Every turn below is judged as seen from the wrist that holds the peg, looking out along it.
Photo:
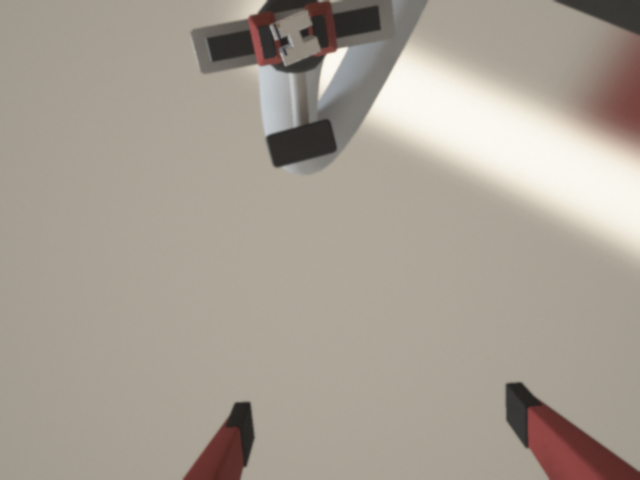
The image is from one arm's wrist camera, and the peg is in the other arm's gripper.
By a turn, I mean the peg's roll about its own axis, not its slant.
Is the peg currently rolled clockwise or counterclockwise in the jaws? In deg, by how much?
11° clockwise
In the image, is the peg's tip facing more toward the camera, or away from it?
Toward
